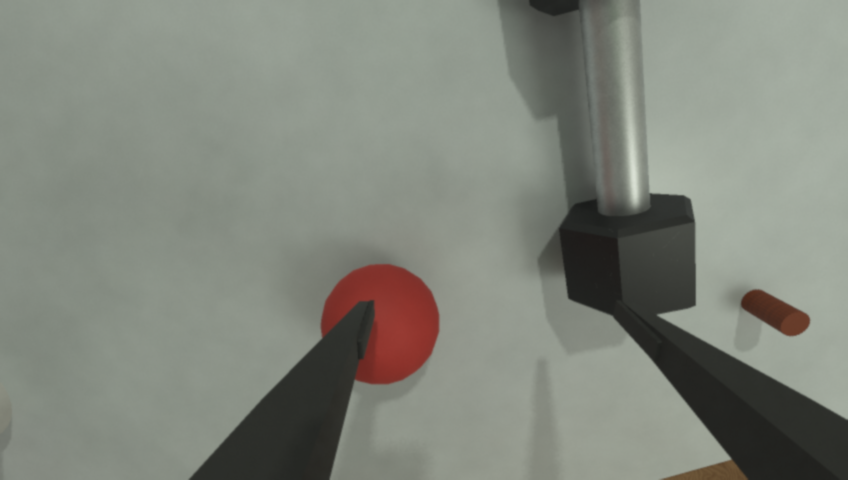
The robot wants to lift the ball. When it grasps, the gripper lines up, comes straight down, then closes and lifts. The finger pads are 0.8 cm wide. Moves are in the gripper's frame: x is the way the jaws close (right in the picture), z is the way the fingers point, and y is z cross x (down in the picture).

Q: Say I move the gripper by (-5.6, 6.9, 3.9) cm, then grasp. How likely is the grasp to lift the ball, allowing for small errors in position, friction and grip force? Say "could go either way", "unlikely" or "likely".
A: unlikely

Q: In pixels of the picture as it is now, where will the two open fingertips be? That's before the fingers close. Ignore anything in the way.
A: (292, 381) and (464, 382)

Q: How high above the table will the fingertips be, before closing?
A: 4.3 cm

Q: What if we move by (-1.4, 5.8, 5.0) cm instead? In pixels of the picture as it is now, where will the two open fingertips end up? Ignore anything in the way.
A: (366, 353) and (533, 354)

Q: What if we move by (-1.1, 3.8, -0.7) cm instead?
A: (350, 394) and (581, 395)
